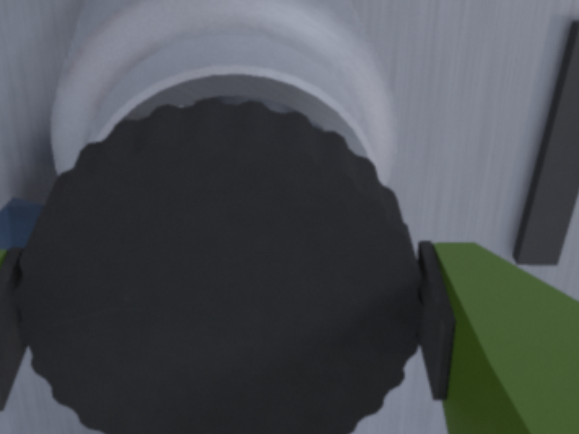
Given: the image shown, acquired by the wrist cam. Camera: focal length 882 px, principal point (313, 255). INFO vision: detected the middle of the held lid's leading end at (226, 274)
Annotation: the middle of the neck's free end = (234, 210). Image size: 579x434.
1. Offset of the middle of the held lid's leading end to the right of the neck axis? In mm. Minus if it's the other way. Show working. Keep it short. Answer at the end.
Leading end at (226, 274), neck at (234, 210)
Gap along the axis ≈ 22.5 mm
Pushed straight on, it lands at (221, 201)
Its miss has a component of 11.9 px to the left
Scale that way ≈ 5.69 px/mm
Offset = 11.9 / 5.69 = 2.1 mm
Answer: -2.1

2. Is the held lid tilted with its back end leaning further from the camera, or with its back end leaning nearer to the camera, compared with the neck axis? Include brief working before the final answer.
If it were straight, the held lid would be seen about 35° from end-on
It's seen about 33° from end-on
Its back end leans 35 - 33 = 2° nearer to the camera, so its leading end points further from the camera
Answer: nearer

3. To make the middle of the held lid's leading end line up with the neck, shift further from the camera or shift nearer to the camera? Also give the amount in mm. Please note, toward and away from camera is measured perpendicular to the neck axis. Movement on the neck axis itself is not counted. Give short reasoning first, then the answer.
Leading end at (226, 274), neck at (234, 210)
Gap along the axis ≈ 22.5 mm
Pushed straight on, it lands at (221, 201)
Its miss has a component of 9.7 px nearer to the camera
Scale that way ≈ 4.9 px/mm
Offset = 9.7 / 4.9 = 2.0 mm
Answer: 2.0 mm further

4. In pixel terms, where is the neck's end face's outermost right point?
(376, 200)

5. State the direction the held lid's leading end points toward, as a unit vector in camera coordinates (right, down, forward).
[-0.04, -0.53, 0.85]

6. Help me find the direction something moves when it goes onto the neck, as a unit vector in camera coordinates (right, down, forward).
[-0.12, -0.55, 0.83]

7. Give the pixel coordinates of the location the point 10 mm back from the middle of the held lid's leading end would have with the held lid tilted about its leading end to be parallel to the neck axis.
(228, 313)
